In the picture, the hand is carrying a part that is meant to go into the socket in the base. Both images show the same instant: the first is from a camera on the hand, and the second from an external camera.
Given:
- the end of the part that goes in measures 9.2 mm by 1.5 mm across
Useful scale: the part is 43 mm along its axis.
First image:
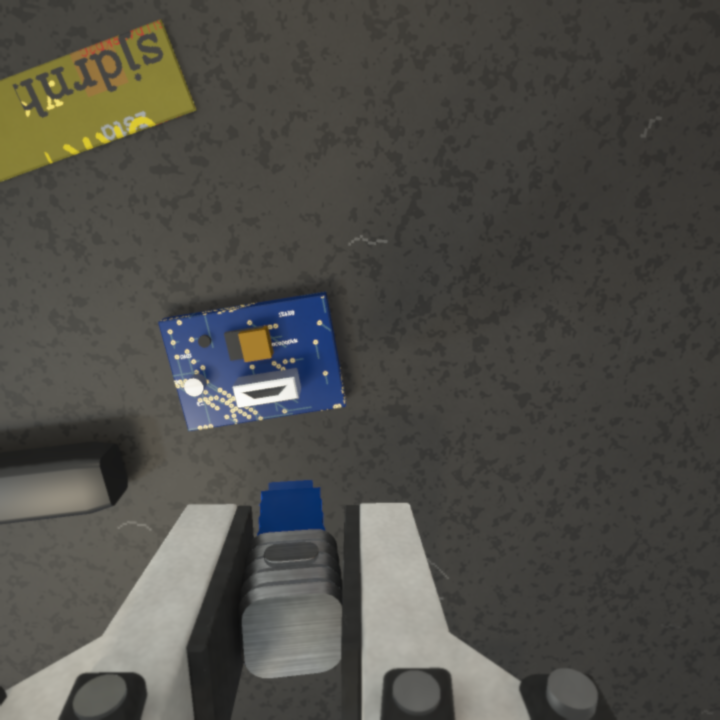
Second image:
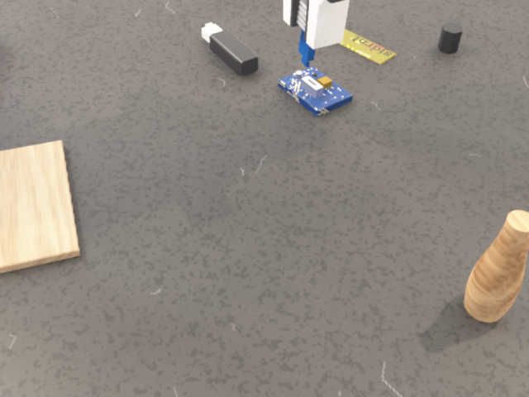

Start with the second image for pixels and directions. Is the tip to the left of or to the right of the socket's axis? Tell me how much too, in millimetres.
Left, 6 mm

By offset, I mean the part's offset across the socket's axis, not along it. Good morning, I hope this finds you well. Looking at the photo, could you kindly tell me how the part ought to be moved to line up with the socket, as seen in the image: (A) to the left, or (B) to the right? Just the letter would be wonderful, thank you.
B

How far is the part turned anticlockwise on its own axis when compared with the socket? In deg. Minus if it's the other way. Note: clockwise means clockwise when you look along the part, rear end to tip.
-9

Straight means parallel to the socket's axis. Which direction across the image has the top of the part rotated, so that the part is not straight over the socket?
Right

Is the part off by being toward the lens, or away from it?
Toward the lens, 13 mm.

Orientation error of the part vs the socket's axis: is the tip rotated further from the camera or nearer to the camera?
Further

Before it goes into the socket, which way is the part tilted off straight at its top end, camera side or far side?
Camera side
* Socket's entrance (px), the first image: (265, 393)
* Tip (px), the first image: (290, 484)
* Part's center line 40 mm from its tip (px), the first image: (293, 621)
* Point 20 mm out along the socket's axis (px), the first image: (250, 427)
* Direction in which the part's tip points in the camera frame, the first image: [-0.14, -0.27, 0.95]
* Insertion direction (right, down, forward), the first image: [-0.02, -0.29, 0.96]
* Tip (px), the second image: (304, 63)
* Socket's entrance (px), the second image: (312, 82)
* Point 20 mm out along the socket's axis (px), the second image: (314, 55)
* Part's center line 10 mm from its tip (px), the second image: (306, 50)
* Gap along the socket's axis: 22 mm
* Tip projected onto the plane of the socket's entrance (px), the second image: (302, 93)
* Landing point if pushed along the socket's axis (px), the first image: (300, 439)
